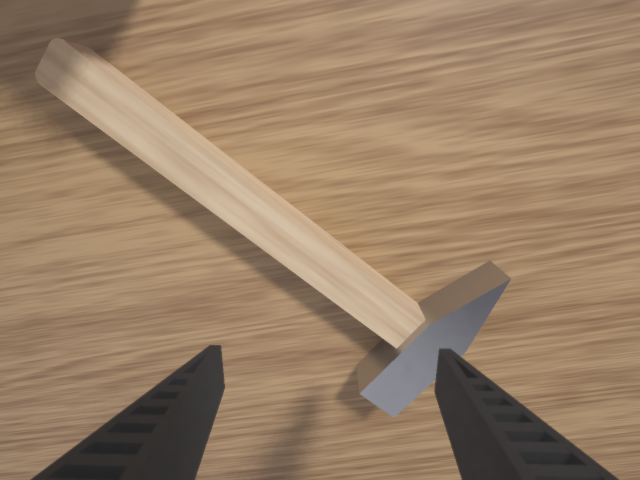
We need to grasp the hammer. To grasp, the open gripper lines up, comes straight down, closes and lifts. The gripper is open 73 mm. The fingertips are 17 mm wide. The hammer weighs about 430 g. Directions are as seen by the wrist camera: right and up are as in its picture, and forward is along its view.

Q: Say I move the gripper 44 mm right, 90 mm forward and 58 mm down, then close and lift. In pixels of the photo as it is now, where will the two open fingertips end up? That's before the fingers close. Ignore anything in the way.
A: [338, 413] and [464, 415]

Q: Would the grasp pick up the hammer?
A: No

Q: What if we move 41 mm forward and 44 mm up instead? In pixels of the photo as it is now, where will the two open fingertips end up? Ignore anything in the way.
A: [246, 238] and [408, 240]

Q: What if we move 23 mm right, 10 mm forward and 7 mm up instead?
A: [292, 337] and [491, 340]

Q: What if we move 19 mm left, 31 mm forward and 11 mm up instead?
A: [198, 316] and [369, 318]

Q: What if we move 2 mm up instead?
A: [223, 359] and [436, 363]
